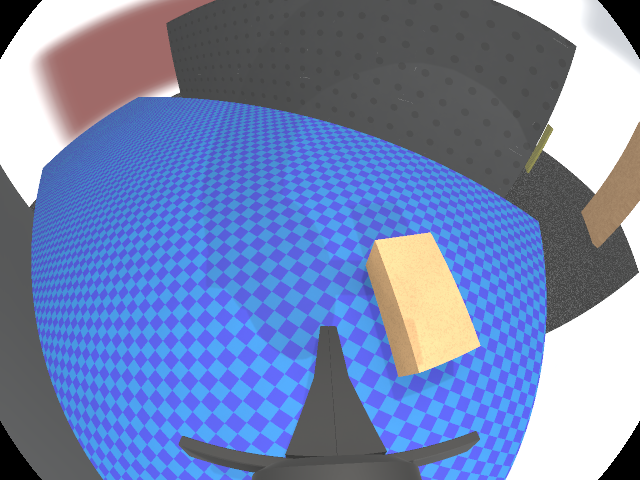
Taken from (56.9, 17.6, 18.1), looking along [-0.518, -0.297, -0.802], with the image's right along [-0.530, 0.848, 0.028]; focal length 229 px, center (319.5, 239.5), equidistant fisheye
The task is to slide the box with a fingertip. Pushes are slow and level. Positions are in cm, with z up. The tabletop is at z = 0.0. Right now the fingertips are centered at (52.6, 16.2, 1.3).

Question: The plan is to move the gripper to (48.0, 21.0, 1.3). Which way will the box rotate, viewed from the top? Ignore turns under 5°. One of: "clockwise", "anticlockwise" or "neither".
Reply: neither
